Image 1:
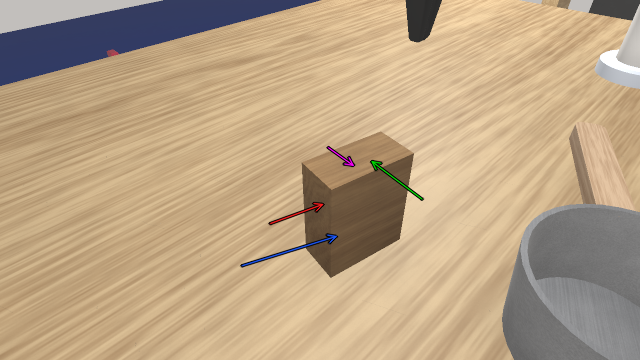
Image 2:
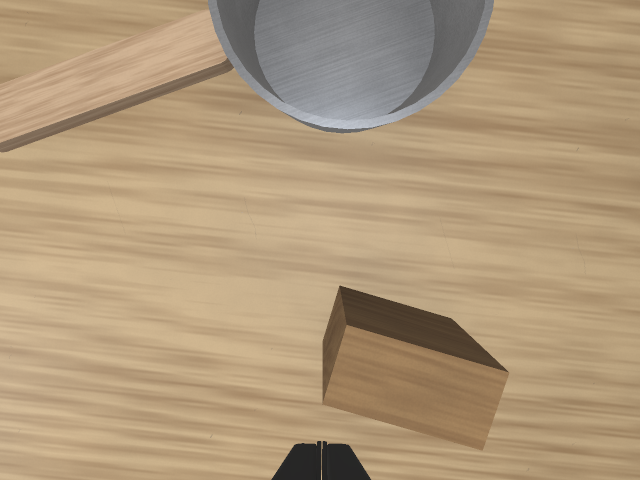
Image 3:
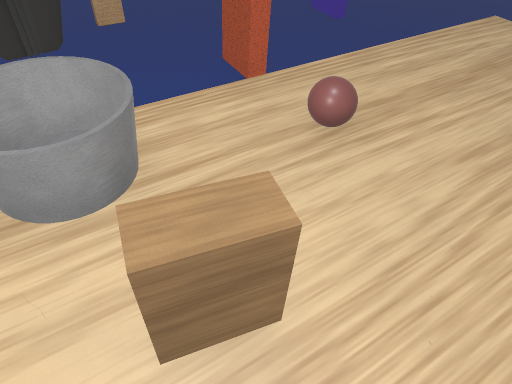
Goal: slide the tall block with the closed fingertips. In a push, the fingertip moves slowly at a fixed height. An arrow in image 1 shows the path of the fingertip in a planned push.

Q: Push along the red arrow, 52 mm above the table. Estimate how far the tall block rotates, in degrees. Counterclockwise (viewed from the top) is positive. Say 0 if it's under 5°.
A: 0
